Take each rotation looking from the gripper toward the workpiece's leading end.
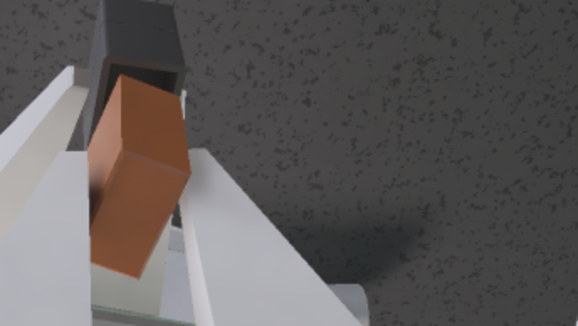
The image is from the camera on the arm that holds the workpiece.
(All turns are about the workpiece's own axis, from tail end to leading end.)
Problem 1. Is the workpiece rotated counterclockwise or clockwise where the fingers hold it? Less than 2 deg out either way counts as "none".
clockwise
